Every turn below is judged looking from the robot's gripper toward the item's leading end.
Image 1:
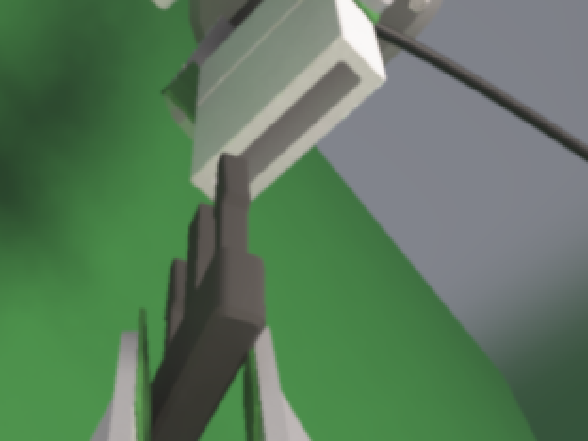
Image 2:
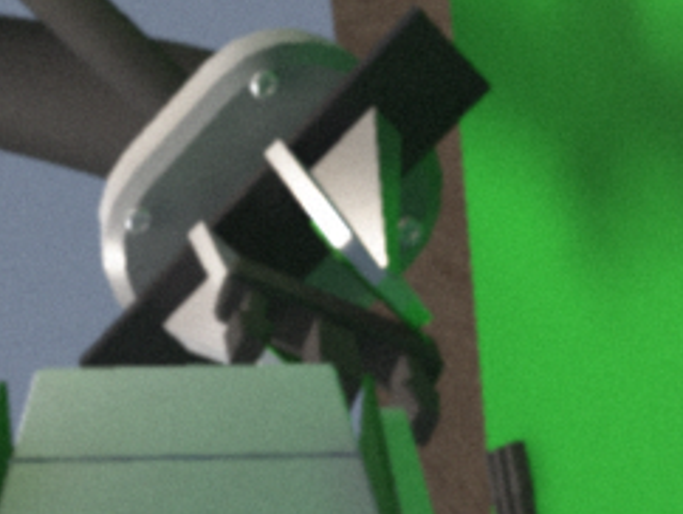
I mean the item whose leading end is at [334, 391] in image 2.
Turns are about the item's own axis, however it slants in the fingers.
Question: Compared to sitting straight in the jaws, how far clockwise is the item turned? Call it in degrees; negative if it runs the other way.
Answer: 22
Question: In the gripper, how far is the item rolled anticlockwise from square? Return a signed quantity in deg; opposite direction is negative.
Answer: -22
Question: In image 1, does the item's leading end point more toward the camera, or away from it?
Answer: away
